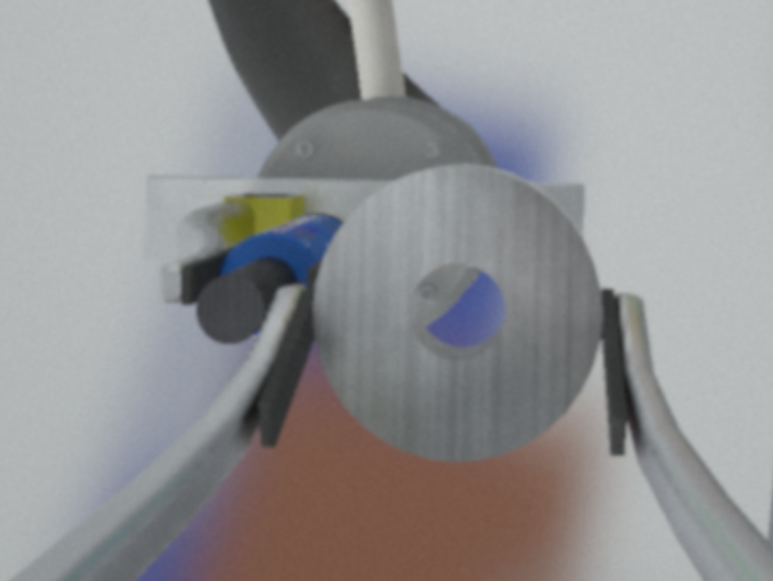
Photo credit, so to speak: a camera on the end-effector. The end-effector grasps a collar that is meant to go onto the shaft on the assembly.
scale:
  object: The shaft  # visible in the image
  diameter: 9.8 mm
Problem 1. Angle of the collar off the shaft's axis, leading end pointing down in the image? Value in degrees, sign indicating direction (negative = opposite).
0
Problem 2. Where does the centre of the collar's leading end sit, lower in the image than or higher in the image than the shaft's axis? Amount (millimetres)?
Higher, 1.3 mm
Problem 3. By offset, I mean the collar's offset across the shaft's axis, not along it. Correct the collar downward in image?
Yes
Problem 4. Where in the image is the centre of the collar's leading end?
[462, 301]
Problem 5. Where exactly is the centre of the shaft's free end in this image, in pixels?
[230, 309]
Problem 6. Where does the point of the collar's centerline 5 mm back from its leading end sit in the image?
[459, 306]
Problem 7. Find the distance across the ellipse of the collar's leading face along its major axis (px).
277 px
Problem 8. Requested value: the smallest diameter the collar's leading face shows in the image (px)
270 px
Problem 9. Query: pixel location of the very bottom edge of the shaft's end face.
[229, 344]
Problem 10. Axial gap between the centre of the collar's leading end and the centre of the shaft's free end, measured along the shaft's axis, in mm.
0.5 mm
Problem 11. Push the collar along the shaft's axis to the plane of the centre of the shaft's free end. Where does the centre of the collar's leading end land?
[462, 300]
